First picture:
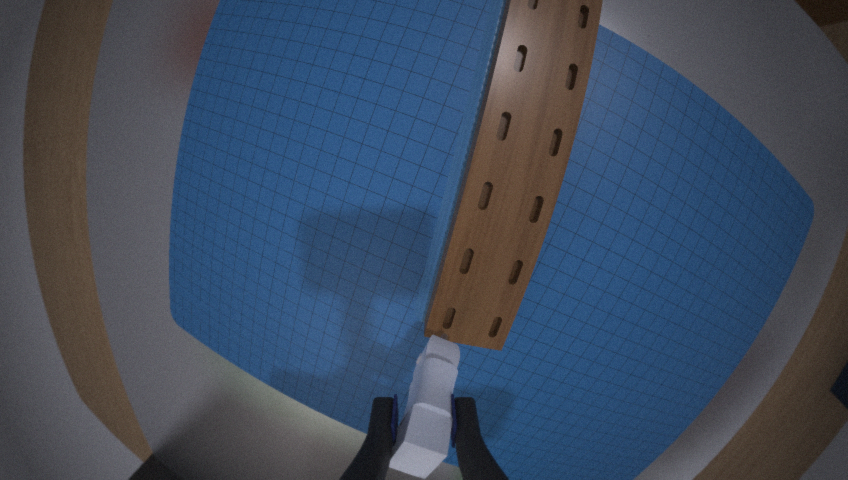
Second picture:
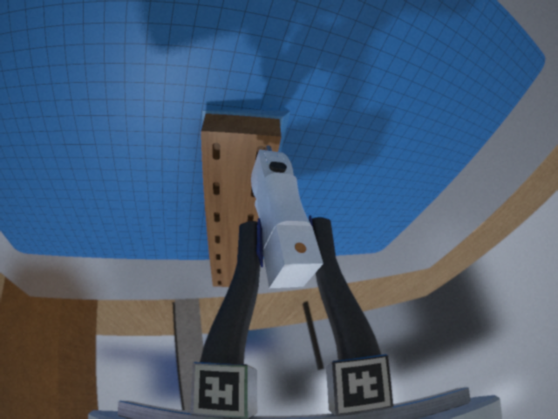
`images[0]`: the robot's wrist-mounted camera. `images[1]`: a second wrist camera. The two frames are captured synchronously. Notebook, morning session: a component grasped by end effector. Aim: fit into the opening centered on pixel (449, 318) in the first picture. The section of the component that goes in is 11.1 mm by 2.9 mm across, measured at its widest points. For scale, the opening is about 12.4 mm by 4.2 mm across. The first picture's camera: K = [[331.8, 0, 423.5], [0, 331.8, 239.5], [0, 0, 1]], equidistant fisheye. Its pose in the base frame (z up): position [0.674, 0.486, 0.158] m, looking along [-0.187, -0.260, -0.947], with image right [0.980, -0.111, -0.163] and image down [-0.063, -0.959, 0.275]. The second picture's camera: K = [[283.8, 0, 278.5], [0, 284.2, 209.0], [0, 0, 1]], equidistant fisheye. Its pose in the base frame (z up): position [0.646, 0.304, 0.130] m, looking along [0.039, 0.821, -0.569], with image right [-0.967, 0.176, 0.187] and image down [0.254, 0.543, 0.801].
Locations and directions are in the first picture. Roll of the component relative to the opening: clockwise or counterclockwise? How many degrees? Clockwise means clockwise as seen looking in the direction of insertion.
9 degrees clockwise
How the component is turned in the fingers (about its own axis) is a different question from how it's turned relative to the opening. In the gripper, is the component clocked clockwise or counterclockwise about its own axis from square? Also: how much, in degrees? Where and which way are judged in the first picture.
22 degrees clockwise
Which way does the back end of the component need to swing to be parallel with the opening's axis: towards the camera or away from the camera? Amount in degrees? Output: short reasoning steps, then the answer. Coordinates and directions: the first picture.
Tip at (441, 341)
50 mm back along its center line: (423, 424)
If it were straight, that would be at (442, 423)
The difference has a component of 1.2 px away from the camera
At about 1.79 px/mm, that's 1.2 / 1.79 = 0.7 mm
Its back end leans asin(0.7 / 50) = 1° that way, so its tip points towards the camera
Answer: 1 degree towards
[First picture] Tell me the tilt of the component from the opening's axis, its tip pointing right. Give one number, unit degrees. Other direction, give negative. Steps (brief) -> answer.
Tip at (441, 341)
50 mm back along its center line: (423, 424)
If it were straight, that would be at (442, 423)
The difference has a component of 19.2 px left
At about 2.92 px/mm, that's 19.2 / 2.92 = 6.6 mm
Its back end leans asin(6.6 / 50) = 8° that way, so its tip points right
Answer: +8
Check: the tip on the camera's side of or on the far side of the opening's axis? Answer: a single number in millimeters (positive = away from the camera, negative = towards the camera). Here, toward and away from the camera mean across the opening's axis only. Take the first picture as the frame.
+7.5
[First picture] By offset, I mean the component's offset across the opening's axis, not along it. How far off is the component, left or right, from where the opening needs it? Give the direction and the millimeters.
4.2 mm left
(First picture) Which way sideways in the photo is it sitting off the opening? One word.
left
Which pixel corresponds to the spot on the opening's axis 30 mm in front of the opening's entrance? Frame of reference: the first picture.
(451, 357)
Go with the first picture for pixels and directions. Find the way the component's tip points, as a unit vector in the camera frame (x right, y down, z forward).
[0.16, -0.33, 0.93]
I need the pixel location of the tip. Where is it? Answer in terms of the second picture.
(265, 153)
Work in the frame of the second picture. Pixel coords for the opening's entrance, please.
(260, 154)
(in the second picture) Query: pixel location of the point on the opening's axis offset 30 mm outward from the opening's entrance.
(260, 198)
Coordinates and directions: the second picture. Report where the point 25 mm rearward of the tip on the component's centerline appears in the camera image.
(274, 190)
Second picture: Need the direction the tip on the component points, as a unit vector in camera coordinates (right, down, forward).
[-0.18, -0.77, 0.61]
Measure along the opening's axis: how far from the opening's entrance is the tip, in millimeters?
8.3 mm
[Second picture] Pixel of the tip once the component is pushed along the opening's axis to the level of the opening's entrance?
(265, 142)
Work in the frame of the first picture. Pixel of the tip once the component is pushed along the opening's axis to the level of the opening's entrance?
(440, 331)
